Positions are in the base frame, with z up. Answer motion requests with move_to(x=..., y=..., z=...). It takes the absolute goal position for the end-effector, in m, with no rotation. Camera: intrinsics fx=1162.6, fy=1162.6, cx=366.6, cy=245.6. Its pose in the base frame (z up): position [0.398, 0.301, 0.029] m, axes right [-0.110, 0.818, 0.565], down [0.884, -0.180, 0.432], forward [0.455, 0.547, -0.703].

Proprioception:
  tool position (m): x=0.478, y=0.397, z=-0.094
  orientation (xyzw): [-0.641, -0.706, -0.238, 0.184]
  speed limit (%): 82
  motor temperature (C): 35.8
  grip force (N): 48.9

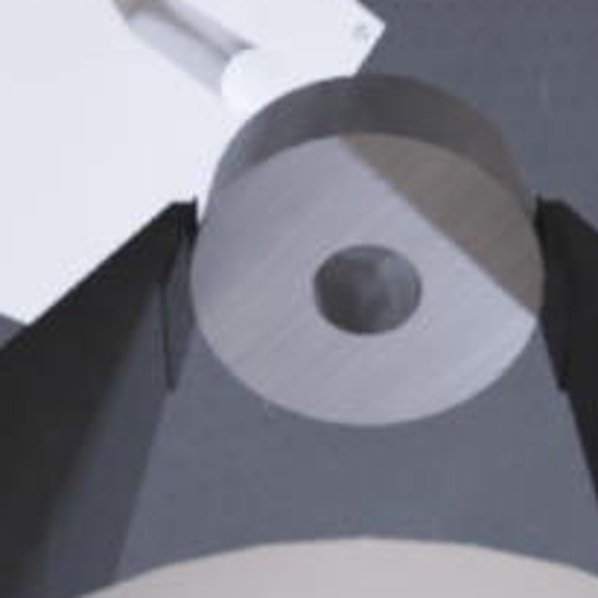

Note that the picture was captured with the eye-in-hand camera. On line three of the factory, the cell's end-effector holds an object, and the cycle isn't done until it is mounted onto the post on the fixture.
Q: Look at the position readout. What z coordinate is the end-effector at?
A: -0.094 m
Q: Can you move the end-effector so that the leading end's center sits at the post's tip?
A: move_to(x=0.474, y=0.405, z=-0.146)
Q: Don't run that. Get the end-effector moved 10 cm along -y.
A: move_to(x=0.478, y=0.297, z=-0.094)
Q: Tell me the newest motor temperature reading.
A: 35.8 C
